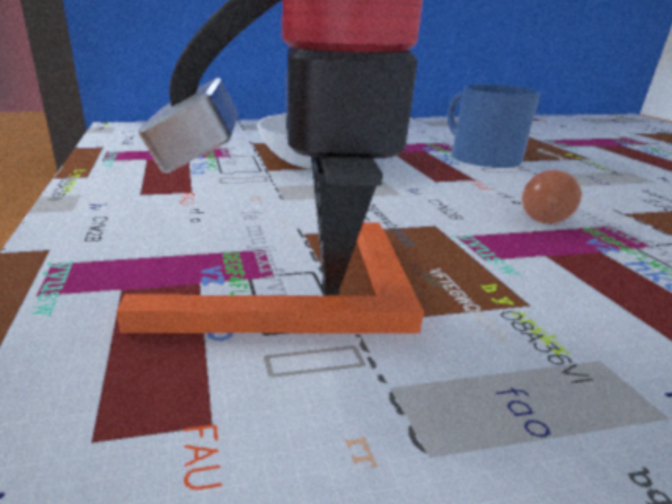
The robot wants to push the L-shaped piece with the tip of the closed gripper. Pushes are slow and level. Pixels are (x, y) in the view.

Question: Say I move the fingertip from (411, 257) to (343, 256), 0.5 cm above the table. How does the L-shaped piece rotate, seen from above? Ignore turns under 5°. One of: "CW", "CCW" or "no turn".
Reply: CCW
